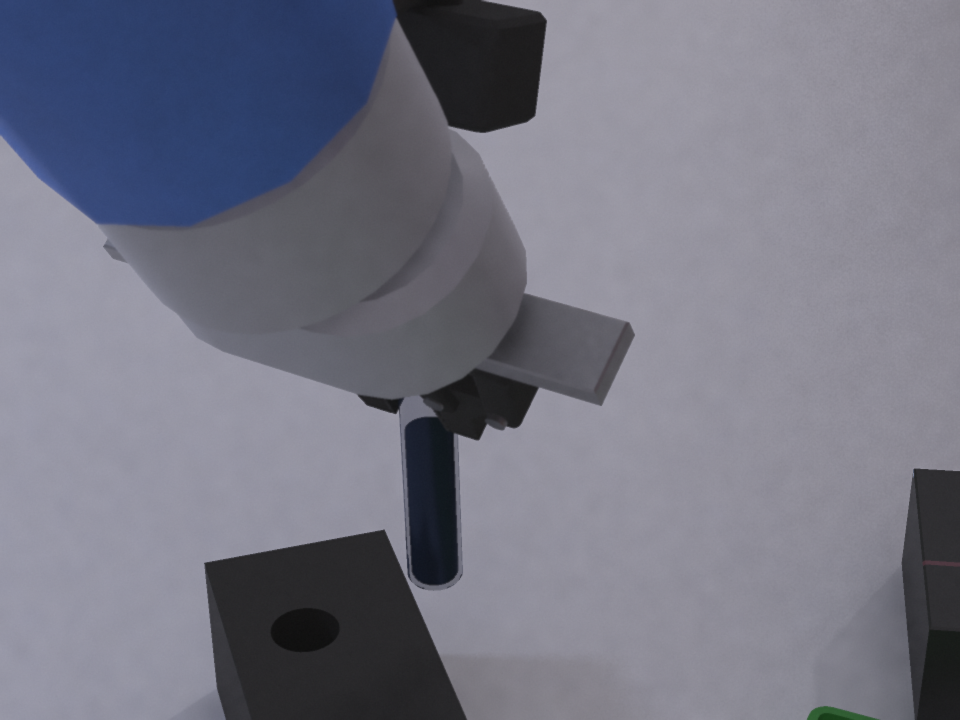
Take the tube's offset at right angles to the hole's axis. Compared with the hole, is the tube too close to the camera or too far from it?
Too close

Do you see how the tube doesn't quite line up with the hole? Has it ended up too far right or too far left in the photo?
It's ended up too far right.

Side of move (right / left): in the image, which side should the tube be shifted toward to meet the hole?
Left
